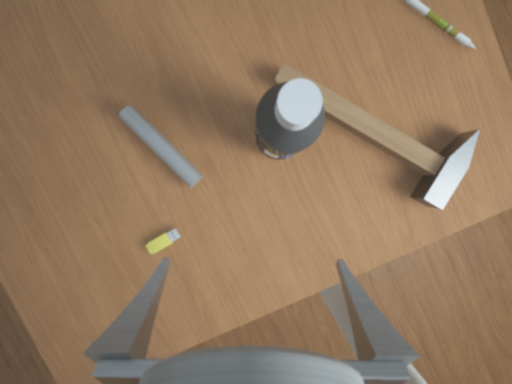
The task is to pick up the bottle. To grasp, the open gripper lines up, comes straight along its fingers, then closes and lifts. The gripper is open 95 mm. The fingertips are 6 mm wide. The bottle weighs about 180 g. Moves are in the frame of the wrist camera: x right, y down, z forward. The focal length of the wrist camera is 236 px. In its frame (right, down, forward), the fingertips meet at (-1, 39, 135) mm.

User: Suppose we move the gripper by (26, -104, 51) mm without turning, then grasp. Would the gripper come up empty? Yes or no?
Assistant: No

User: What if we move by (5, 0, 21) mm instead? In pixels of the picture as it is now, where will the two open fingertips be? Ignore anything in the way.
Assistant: (189, 250) and (333, 252)

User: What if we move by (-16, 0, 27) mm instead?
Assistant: (161, 248) and (300, 249)

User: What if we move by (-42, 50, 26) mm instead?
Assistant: (121, 322) and (261, 323)
